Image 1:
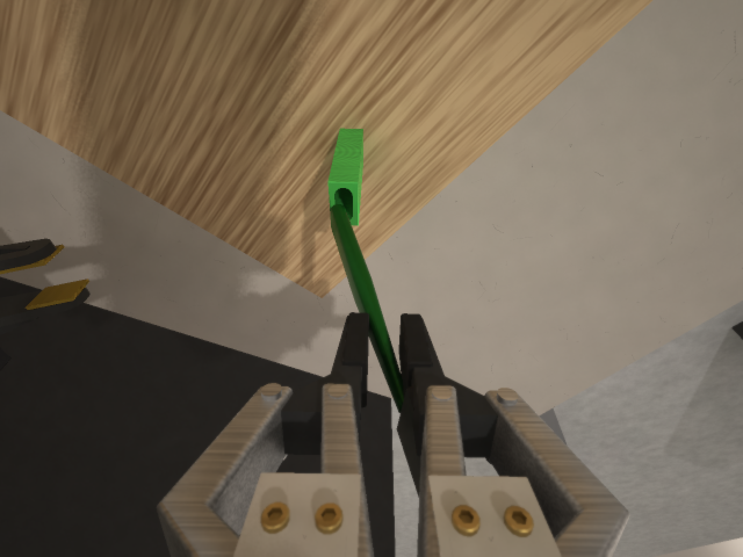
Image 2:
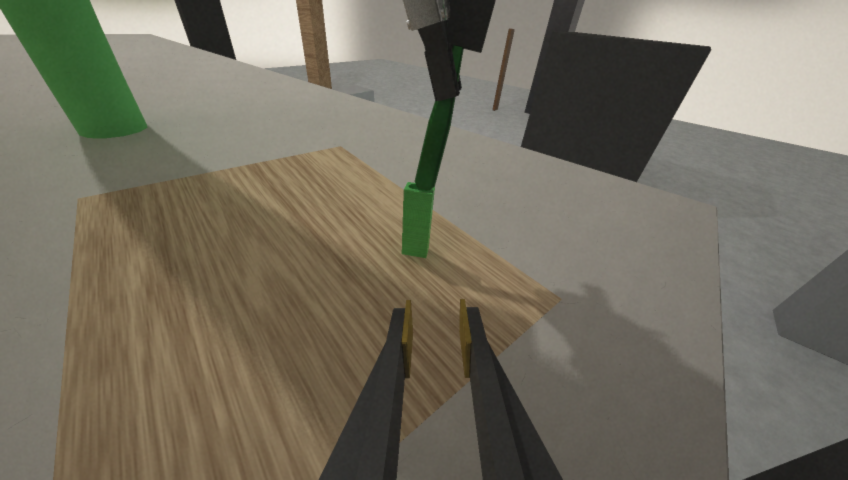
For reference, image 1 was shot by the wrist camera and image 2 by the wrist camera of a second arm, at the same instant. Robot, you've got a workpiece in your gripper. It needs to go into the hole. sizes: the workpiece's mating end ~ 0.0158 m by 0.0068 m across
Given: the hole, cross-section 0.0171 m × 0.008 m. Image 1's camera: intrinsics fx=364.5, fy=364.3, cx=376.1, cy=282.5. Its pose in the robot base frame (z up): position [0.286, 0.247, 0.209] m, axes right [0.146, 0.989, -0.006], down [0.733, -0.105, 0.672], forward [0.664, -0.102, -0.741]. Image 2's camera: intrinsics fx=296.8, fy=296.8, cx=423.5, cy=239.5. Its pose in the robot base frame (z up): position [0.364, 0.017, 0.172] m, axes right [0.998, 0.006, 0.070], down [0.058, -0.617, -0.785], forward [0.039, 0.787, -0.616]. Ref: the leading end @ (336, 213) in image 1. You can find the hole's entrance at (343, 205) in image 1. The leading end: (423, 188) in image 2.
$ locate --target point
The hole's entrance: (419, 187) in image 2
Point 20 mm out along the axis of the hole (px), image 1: (340, 230)
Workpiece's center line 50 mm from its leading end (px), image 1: (365, 296)
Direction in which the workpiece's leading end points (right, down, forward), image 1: [-0.28, -0.73, 0.62]
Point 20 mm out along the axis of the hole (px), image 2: (421, 162)
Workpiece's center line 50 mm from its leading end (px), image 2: (440, 118)
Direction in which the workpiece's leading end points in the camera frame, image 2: [-0.24, 0.90, 0.37]
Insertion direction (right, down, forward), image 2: [-0.07, 0.78, 0.62]
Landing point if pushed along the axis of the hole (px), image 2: (423, 190)
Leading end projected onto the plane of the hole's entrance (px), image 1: (336, 211)
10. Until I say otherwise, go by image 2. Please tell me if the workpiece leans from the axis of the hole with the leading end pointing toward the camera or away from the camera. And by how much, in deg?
Toward, 16°
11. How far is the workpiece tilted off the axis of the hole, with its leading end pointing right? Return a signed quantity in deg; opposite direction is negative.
-9
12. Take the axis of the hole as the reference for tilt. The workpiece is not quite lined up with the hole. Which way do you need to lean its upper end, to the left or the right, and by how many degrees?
To the left, 9°
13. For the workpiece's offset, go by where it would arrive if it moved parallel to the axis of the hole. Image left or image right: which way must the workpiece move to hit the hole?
Image left
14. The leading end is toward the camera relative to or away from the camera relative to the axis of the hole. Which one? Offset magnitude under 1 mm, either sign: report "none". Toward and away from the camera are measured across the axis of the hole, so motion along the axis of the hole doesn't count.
Toward
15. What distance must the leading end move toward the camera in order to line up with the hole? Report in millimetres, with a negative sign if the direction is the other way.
-4.0
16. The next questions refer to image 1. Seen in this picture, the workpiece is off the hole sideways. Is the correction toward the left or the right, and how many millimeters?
Toward the right, 2.9 mm
